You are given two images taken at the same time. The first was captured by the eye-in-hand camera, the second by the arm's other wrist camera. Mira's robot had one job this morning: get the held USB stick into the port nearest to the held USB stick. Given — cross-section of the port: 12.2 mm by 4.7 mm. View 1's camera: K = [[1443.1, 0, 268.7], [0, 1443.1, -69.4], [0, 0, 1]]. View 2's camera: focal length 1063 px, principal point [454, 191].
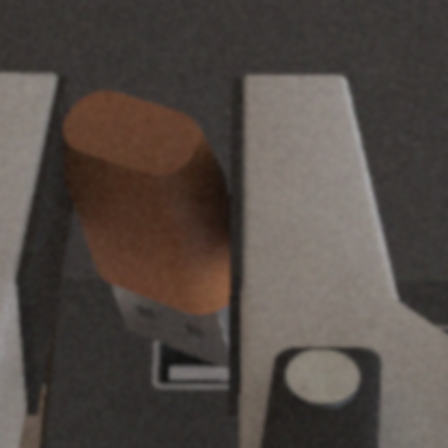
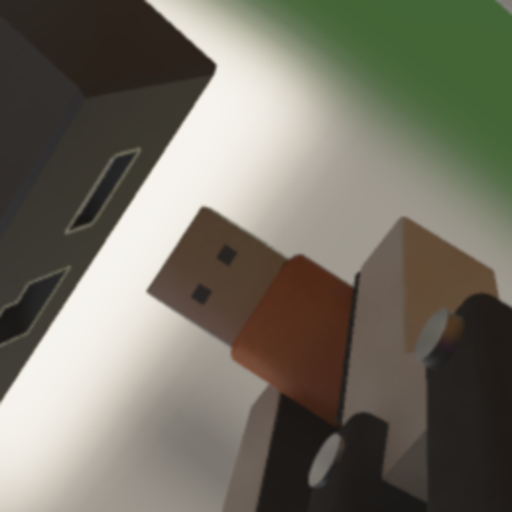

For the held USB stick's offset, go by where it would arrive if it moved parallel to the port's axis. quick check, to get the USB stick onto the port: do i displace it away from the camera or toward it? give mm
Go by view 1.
away from the camera, 1.5 mm
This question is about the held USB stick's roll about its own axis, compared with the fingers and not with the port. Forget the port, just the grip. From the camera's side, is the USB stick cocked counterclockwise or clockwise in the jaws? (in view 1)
clockwise
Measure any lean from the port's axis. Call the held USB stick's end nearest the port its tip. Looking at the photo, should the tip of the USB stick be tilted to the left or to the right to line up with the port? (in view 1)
To the left.
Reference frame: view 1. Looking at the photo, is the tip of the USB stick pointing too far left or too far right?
It's pointing too far right.
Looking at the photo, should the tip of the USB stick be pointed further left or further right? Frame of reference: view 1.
It should be pointed further left.
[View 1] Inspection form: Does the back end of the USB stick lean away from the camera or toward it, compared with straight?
The back end leans 7° away from the camera.
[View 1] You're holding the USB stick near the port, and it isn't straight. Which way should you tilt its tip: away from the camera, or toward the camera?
away
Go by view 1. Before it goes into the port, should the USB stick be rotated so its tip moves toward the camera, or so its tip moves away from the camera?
It should be rotated so its tip moves away from the camera.
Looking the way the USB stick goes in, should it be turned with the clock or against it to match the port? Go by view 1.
Against it
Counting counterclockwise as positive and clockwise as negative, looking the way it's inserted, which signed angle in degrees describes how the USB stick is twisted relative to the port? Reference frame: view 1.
-25°
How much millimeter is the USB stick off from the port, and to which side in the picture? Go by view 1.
2.5 mm to the left
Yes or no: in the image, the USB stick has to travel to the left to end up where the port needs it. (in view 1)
No
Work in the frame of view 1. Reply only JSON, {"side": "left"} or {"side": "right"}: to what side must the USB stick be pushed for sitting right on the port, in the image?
{"side": "right"}
